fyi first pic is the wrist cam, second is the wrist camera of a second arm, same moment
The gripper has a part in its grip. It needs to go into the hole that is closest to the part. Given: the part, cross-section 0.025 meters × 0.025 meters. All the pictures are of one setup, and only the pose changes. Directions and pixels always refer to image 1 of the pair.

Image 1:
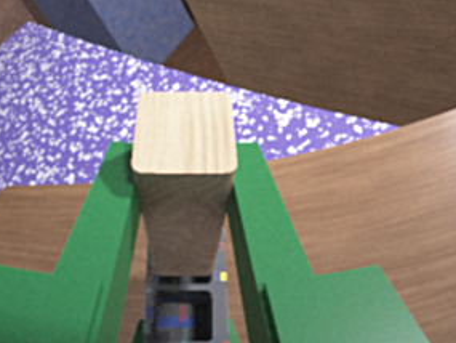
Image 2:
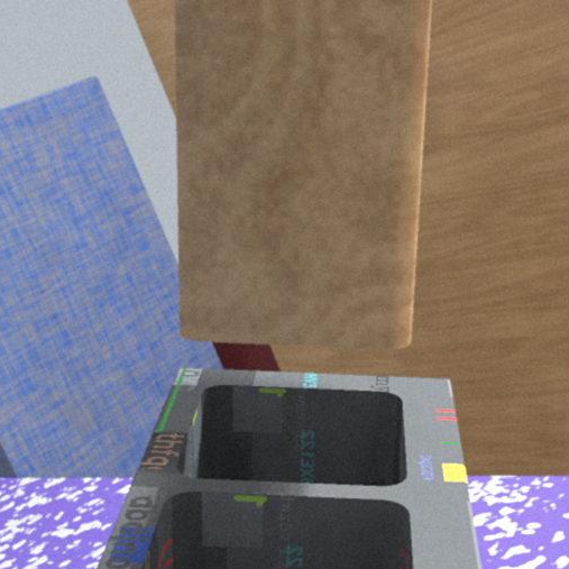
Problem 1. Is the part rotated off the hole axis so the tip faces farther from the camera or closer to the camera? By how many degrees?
0 degrees
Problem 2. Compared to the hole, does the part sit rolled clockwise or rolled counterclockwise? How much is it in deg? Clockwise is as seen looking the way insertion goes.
0 degrees
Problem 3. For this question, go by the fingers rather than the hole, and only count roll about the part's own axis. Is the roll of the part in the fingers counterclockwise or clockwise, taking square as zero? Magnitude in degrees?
0 degrees
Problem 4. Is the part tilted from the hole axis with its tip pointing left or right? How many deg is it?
0 degrees
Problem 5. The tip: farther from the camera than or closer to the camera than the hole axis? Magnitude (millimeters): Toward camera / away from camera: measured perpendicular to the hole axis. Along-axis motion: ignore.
0.0 mm
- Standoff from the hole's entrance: 16.1 mm

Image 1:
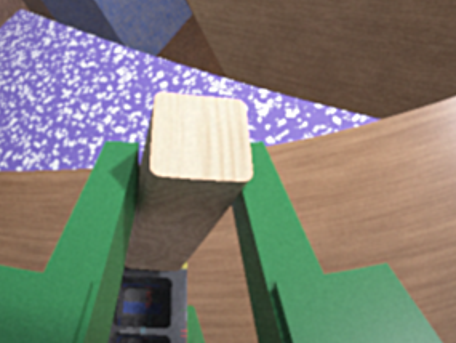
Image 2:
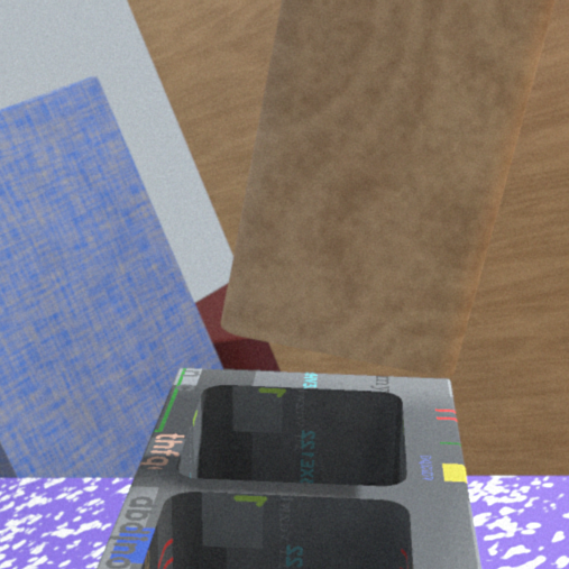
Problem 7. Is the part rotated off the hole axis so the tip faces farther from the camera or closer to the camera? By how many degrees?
3 degrees farther
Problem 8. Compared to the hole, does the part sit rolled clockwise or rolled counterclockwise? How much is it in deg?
0 degrees
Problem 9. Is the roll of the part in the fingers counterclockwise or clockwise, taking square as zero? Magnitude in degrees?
0 degrees
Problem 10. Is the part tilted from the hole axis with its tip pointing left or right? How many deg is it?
10 degrees left
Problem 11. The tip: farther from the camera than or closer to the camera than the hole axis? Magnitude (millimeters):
4.8 mm closer
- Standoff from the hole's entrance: 16.6 mm

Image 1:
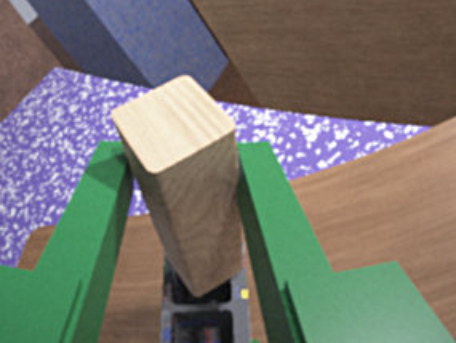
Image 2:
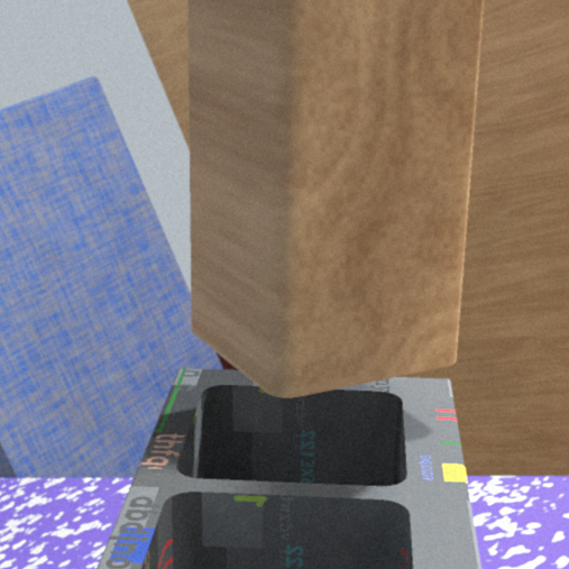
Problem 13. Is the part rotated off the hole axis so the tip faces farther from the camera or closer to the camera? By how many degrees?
0 degrees
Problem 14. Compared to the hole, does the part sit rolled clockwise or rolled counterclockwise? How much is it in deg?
32 degrees counterclockwise
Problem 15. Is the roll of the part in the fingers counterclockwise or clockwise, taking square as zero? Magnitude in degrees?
32 degrees counterclockwise
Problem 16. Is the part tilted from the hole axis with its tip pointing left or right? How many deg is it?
0 degrees
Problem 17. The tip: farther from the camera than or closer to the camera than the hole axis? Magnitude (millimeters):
3.9 mm farther
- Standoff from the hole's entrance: 9.6 mm

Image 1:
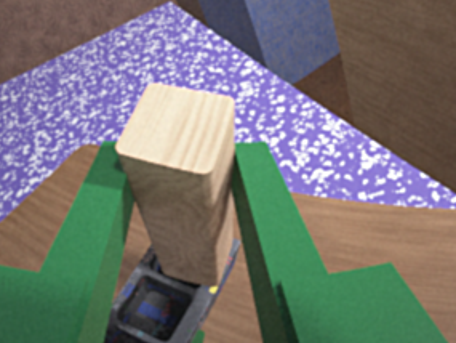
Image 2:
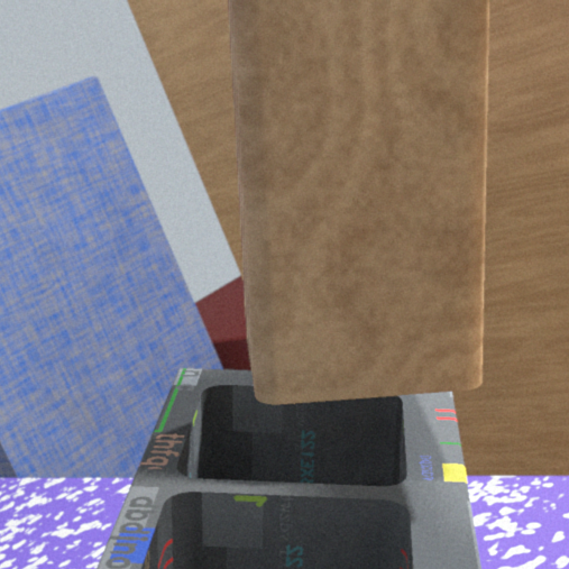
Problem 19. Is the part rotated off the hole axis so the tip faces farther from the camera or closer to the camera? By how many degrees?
2 degrees closer
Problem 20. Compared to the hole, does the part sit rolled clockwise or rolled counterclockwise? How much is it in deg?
9 degrees counterclockwise
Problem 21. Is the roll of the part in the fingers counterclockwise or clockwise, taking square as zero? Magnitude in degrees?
18 degrees clockwise
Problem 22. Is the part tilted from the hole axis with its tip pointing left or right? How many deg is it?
3 degrees right
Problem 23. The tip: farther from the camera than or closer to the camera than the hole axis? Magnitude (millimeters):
3.7 mm closer
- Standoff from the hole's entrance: 10.4 mm

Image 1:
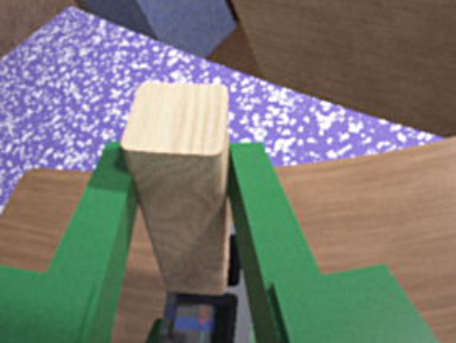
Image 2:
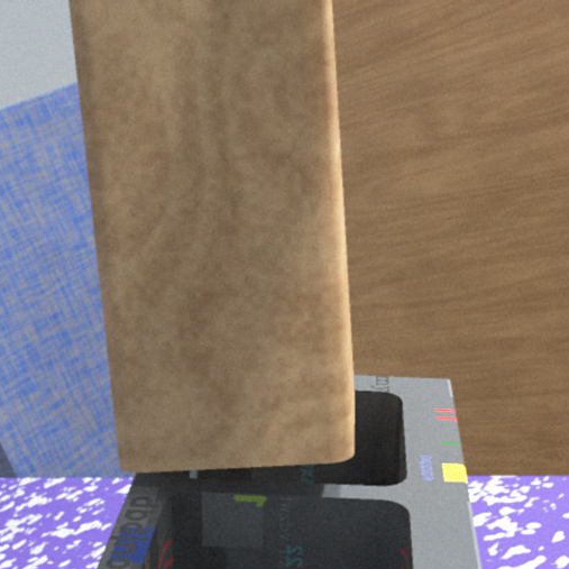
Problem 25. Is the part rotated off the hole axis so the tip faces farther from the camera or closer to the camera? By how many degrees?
7 degrees closer
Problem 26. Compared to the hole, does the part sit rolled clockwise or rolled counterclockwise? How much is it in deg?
0 degrees
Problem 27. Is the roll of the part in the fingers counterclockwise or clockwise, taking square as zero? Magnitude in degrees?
7 degrees clockwise
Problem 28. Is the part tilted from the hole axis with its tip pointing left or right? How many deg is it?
6 degrees right
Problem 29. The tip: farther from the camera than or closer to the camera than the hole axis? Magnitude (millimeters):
6.4 mm closer
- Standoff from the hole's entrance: 2.9 mm

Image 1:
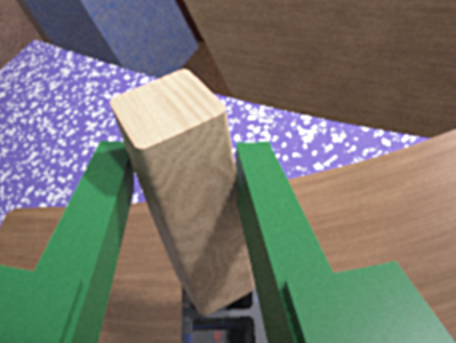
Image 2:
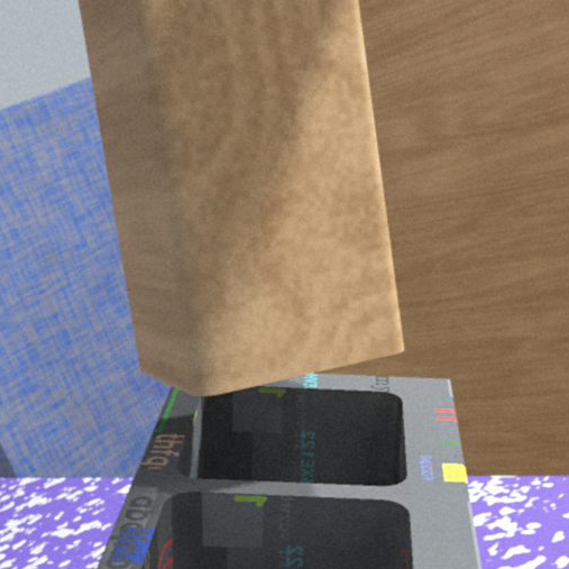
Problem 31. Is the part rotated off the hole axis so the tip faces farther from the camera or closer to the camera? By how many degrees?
9 degrees closer
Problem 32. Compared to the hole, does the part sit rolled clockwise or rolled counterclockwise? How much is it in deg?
27 degrees counterclockwise
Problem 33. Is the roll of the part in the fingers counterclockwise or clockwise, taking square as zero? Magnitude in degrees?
26 degrees counterclockwise
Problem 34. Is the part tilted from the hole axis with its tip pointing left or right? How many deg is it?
13 degrees right
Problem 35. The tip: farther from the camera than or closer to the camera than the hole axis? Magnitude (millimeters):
2.5 mm closer
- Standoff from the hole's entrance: 9.7 mm
